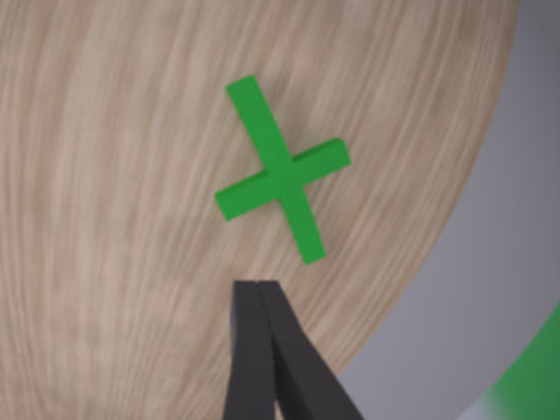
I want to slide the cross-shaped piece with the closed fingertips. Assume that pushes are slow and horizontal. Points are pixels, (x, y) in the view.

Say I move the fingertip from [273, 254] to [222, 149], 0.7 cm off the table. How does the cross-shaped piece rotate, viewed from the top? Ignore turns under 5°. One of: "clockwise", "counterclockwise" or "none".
clockwise
